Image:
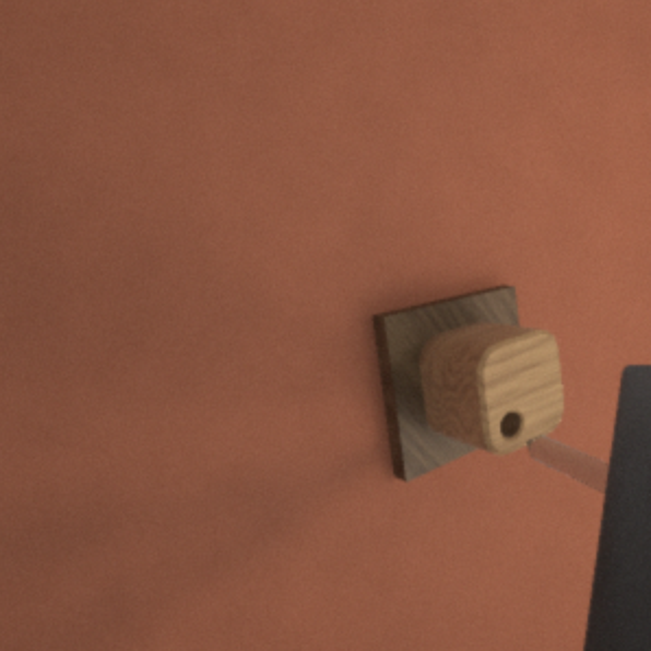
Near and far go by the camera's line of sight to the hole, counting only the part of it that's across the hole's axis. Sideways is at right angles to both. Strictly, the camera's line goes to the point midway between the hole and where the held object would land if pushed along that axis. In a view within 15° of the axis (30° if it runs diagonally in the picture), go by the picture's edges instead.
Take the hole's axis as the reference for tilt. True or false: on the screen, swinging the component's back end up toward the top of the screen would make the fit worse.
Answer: False

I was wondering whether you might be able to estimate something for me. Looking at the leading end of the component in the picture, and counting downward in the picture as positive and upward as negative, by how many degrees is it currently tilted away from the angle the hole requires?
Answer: -4°

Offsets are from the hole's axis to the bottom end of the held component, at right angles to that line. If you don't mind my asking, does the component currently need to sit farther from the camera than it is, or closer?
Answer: farther

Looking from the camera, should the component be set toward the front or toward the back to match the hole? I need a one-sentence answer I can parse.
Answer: It should be set toward the back.

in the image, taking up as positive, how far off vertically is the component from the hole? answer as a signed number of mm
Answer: -4.4 mm

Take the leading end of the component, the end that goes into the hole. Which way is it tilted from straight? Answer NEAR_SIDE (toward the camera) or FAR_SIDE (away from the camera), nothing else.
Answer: FAR_SIDE

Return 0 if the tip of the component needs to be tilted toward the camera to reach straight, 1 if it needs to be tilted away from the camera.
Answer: 0
